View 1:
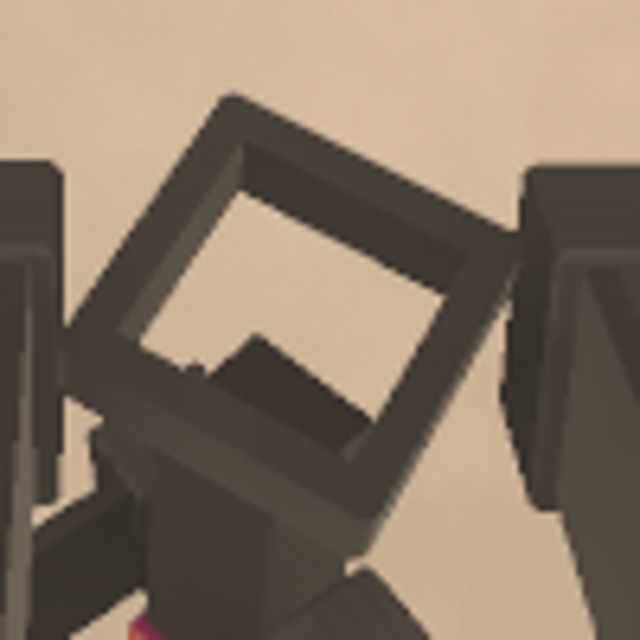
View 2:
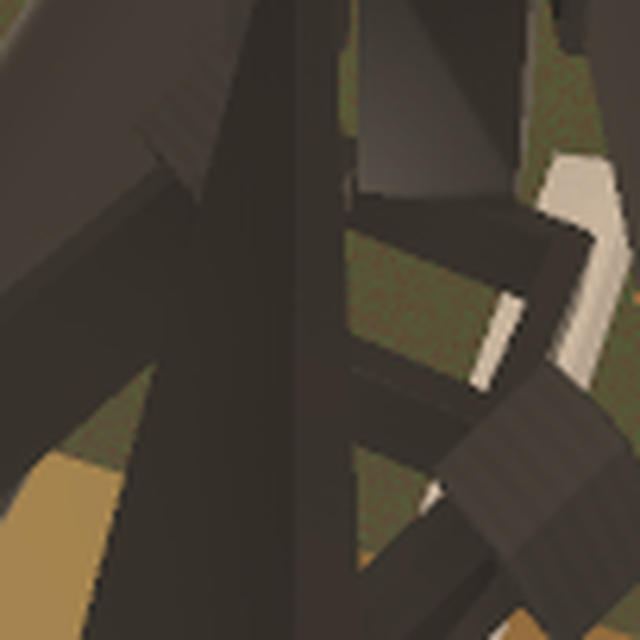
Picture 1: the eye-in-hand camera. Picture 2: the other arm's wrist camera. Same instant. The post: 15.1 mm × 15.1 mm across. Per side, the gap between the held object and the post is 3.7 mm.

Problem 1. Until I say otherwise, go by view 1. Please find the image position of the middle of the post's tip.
(265, 420)

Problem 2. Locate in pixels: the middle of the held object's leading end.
(287, 340)

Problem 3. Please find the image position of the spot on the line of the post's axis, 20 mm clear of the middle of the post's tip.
(281, 294)

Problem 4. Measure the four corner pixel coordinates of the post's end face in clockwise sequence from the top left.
(156, 421), (256, 331), (374, 419), (275, 516)

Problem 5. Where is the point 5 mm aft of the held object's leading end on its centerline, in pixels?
(291, 315)

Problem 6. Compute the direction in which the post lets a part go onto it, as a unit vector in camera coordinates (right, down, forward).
[0.00, 0.72, 0.69]

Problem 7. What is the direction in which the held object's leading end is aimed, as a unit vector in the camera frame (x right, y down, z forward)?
[0.02, 0.58, 0.82]

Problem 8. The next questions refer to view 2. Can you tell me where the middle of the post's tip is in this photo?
(447, 141)

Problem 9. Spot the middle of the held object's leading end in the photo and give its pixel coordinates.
(416, 269)

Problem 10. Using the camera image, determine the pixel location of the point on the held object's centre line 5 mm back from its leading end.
(408, 304)

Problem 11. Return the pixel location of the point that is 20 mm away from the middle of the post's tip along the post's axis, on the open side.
(443, 273)

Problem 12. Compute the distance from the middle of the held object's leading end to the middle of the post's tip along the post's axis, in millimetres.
17.5

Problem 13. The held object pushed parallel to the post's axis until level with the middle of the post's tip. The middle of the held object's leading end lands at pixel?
(418, 153)

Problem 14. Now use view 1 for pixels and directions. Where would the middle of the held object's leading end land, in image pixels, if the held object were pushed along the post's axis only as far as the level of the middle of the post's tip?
(272, 448)

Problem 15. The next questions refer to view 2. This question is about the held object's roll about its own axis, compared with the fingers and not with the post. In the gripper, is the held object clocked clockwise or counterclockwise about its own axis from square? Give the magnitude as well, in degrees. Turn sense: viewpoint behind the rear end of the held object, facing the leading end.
31° clockwise

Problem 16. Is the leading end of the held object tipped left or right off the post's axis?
right

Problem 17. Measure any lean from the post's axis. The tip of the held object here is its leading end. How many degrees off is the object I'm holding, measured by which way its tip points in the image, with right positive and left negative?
8°

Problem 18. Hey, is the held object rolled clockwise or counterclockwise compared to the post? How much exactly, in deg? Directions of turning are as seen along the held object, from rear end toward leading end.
12° counterclockwise

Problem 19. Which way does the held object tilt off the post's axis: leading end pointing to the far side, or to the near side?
far side

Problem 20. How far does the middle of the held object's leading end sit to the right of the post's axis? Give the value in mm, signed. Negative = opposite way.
-2.8

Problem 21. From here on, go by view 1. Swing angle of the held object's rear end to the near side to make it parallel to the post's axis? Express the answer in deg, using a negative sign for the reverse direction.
-11

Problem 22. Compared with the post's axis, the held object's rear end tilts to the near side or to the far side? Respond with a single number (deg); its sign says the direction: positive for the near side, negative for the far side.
11
